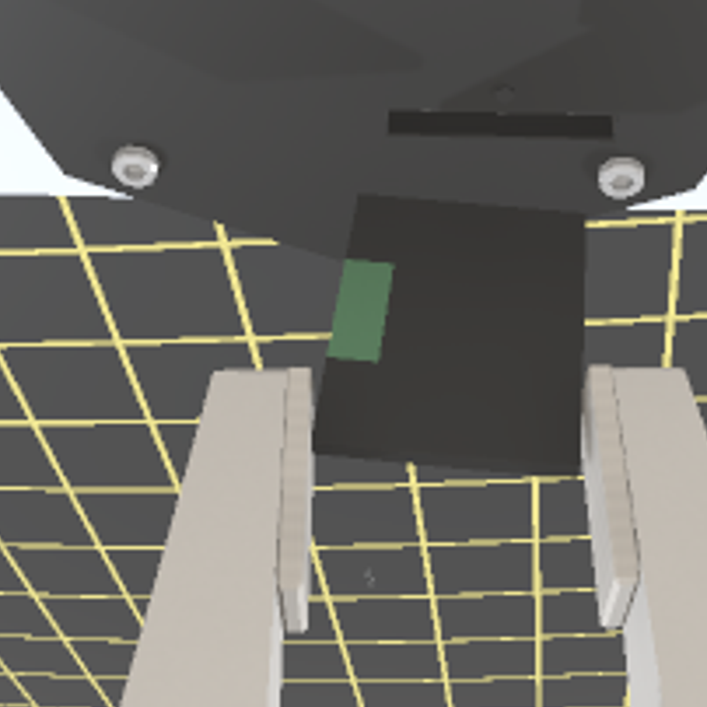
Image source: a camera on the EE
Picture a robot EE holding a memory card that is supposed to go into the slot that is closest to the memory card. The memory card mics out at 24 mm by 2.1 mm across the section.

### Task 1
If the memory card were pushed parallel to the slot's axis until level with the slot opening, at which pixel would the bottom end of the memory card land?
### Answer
(469, 144)
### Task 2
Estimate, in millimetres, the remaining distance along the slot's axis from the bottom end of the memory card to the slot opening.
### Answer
10.1 mm
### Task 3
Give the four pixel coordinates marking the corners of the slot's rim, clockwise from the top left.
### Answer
(387, 111), (618, 117), (614, 139), (387, 134)
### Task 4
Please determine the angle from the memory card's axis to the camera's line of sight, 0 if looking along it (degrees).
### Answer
44.9°
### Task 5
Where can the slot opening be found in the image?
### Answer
(502, 125)
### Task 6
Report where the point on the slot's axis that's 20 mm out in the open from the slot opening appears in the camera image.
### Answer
(509, 260)
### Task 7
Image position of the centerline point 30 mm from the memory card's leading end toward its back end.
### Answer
(446, 443)
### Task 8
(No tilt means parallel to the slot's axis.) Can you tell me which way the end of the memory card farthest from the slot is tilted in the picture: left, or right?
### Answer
Left
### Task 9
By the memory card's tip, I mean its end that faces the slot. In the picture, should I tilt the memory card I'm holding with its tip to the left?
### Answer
Yes
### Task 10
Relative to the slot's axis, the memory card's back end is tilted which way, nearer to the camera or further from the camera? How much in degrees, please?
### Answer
nearer, 0.6°
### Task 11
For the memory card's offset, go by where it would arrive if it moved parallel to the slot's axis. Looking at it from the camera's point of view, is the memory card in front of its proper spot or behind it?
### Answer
behind
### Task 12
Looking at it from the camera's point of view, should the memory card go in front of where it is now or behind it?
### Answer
front
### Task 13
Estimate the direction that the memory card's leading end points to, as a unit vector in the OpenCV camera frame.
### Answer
[0.12, -0.68, 0.73]
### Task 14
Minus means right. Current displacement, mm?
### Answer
3.7 mm
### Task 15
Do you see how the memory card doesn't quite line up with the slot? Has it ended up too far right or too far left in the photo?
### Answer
It's ended up too far left.
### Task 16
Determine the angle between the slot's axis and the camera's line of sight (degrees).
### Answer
41.6°
